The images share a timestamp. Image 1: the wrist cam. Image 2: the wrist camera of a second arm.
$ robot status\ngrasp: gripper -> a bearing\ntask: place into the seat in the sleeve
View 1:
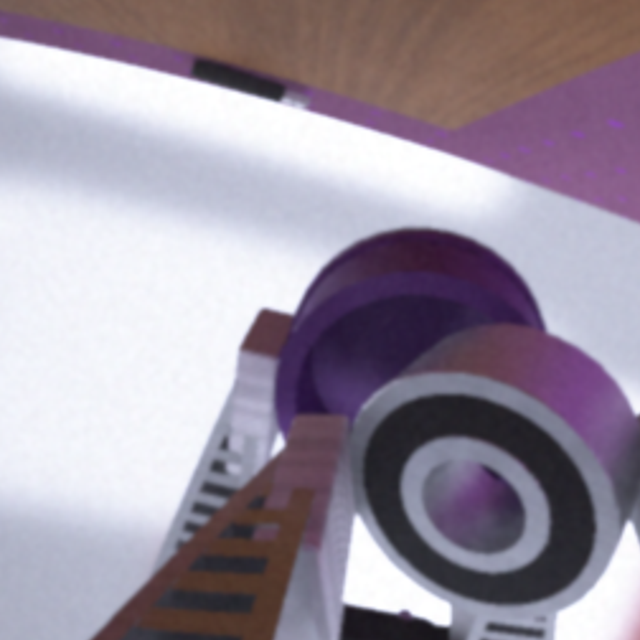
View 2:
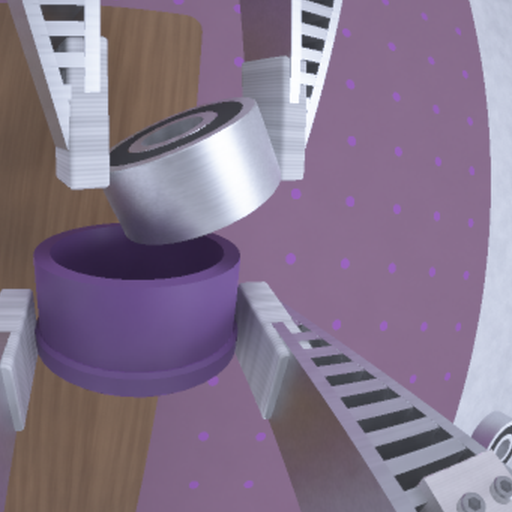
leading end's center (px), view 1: (516, 447)
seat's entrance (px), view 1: (415, 409)
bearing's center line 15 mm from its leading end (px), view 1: (483, 494)
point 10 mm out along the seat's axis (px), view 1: (414, 437)
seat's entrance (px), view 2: (136, 247)
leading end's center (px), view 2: (200, 196)
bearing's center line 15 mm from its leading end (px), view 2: (178, 145)
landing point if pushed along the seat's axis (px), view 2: (198, 241)
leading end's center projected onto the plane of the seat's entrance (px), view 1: (509, 412)
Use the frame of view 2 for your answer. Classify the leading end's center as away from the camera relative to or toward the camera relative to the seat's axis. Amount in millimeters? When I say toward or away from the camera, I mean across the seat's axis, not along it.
away, 6.4 mm
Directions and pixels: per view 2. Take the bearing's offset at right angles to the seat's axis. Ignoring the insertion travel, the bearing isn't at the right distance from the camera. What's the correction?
Bring it closer to the camera.
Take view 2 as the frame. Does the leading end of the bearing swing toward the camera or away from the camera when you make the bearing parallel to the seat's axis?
toward
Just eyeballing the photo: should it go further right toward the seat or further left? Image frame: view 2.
It should go further left.
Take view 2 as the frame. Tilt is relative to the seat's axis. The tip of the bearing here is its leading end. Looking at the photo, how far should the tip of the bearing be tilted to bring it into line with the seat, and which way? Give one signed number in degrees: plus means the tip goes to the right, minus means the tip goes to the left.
-24°
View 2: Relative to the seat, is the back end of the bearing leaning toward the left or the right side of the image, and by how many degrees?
Toward the left side, 24 degrees
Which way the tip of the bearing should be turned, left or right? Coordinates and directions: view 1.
It should be turned to the left.
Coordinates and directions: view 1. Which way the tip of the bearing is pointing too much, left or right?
It points too much to the right.
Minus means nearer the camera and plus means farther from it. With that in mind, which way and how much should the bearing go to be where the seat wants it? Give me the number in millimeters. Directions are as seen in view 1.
-2.0 mm
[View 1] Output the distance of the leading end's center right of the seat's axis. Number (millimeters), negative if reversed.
17.3
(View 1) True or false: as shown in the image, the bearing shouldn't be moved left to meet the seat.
False
